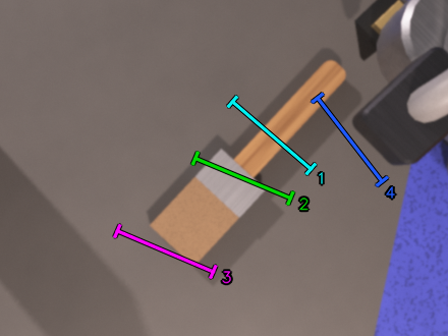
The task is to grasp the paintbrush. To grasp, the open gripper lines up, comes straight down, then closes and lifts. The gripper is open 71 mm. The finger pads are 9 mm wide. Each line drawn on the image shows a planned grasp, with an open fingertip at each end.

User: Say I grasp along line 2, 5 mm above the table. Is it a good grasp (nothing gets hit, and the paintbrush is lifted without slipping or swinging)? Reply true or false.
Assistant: true
